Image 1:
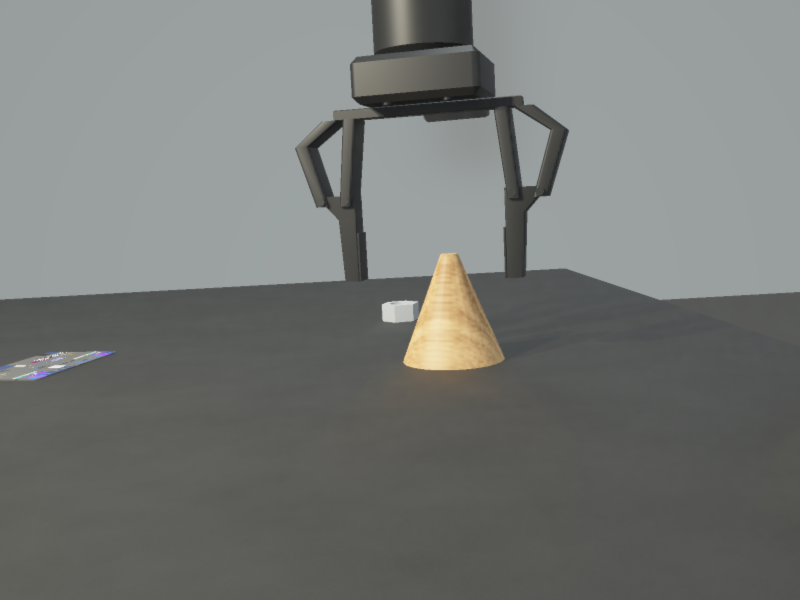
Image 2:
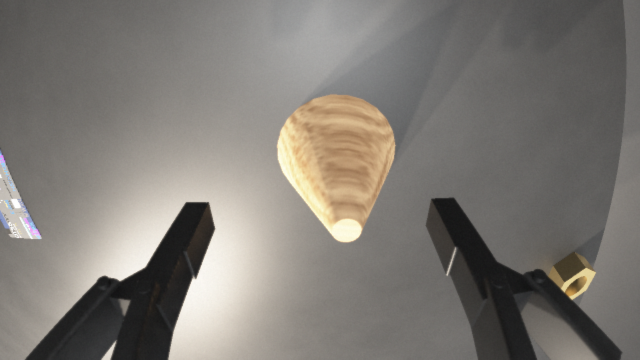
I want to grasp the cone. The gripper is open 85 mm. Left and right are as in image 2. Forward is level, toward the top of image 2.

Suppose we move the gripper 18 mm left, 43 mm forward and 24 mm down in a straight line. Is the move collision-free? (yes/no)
yes
